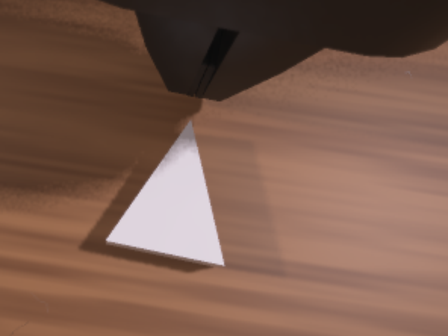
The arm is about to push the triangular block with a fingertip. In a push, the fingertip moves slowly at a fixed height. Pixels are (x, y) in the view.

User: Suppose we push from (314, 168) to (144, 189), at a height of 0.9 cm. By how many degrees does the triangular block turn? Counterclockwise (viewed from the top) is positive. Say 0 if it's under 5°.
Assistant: 50
